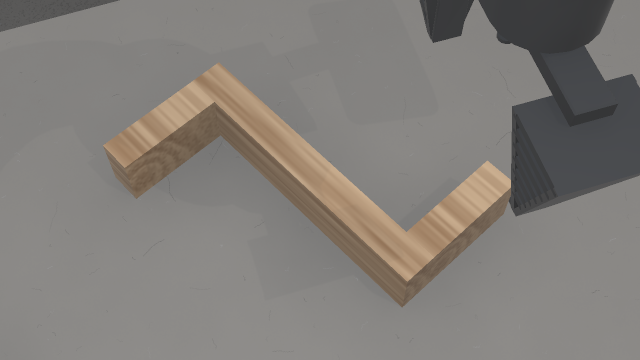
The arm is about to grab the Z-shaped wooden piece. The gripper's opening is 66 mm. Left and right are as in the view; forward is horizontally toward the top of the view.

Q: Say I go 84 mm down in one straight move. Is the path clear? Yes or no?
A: Yes
